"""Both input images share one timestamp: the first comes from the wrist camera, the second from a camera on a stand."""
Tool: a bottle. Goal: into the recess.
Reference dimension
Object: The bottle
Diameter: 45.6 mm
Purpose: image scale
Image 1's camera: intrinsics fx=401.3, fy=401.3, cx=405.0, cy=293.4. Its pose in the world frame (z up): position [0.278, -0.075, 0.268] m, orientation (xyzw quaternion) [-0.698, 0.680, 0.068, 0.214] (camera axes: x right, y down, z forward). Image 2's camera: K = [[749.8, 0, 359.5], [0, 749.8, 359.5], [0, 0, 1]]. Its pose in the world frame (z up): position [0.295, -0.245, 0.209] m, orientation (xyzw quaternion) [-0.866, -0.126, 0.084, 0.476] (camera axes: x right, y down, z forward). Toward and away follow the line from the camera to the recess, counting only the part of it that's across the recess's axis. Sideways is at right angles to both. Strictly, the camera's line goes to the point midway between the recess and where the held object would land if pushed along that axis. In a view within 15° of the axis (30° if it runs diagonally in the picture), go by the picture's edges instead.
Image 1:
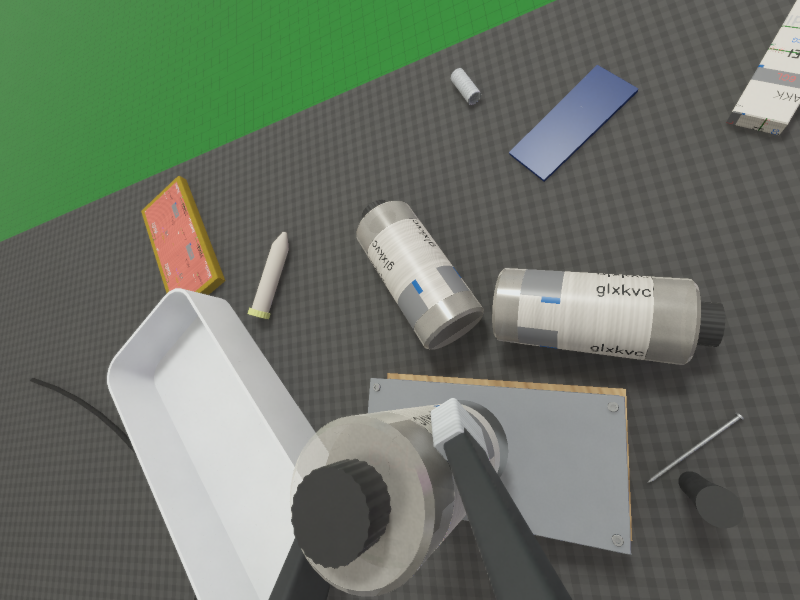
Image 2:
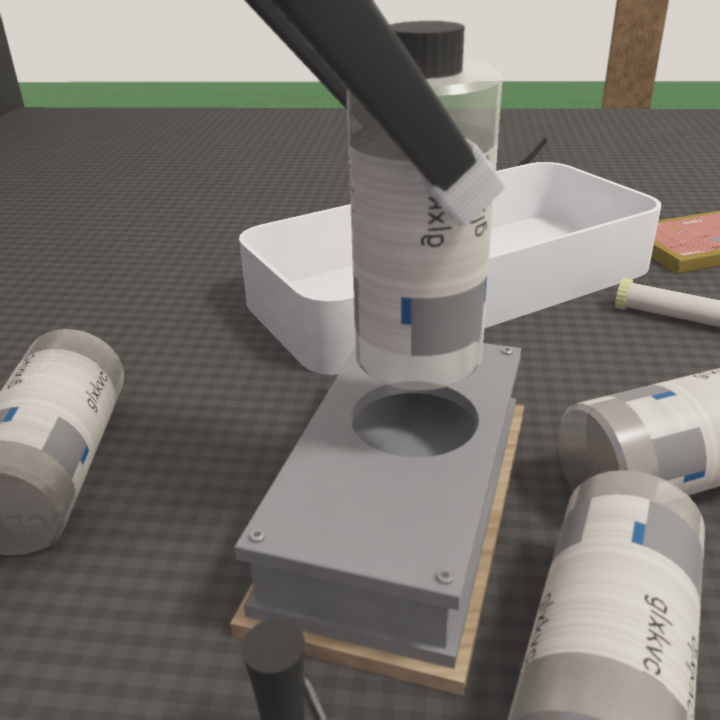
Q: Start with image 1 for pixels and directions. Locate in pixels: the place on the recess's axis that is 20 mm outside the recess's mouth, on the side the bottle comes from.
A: x=453, y=450
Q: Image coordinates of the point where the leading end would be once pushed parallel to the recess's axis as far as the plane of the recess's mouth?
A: x=468, y=443
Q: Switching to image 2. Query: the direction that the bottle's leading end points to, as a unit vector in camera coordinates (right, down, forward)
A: [0.03, 0.85, 0.53]
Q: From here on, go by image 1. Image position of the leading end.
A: x=454, y=450
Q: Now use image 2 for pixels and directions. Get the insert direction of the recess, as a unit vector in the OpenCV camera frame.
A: [0.03, 0.85, 0.53]
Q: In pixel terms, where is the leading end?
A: x=418, y=357
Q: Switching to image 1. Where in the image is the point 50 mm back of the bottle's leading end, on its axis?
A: x=418, y=469
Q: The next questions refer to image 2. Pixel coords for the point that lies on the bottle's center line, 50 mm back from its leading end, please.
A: x=420, y=228
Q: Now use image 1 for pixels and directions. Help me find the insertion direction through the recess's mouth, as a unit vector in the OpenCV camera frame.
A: [0.39, 0.21, 0.90]
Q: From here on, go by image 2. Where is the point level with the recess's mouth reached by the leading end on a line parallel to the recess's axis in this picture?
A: x=417, y=421
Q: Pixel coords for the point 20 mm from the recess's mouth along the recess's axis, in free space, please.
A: x=415, y=373
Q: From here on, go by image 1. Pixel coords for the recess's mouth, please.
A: x=463, y=445
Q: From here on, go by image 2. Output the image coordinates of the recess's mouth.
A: x=414, y=416
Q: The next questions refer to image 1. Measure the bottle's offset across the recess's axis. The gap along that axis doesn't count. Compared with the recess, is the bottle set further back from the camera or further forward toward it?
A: Further forward
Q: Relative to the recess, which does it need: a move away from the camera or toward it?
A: away
